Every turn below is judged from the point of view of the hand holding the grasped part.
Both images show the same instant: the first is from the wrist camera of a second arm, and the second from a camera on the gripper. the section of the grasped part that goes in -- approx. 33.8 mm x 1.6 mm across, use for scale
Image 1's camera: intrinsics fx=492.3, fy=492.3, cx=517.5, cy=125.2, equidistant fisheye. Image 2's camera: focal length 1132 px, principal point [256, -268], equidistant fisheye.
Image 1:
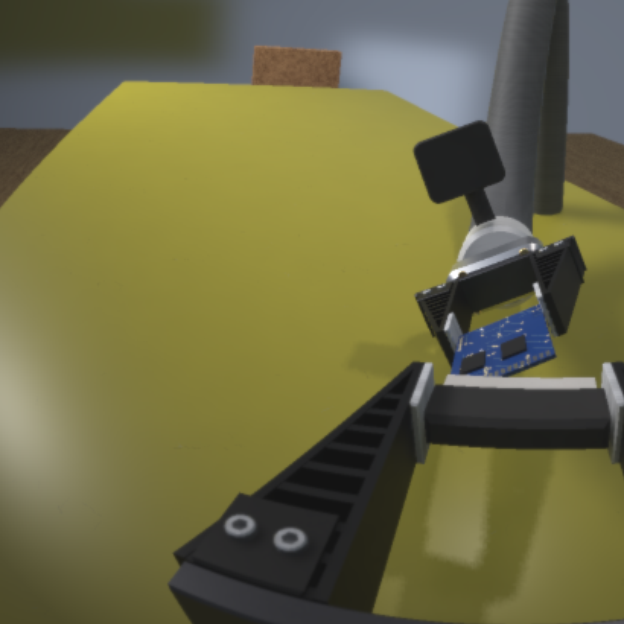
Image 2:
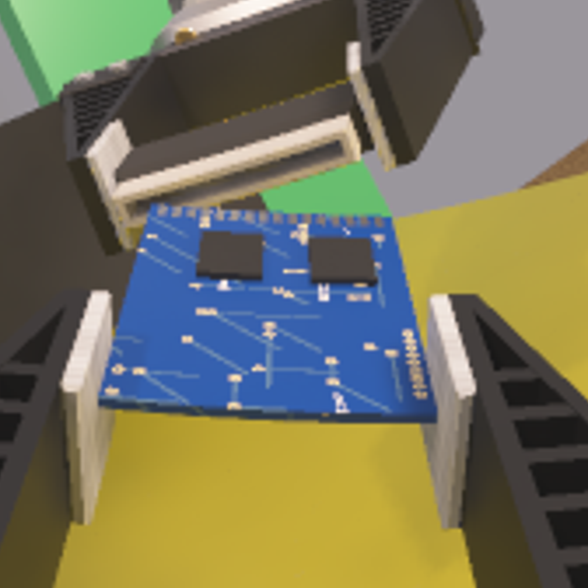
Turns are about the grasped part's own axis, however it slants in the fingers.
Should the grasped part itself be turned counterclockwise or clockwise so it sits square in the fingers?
counterclockwise
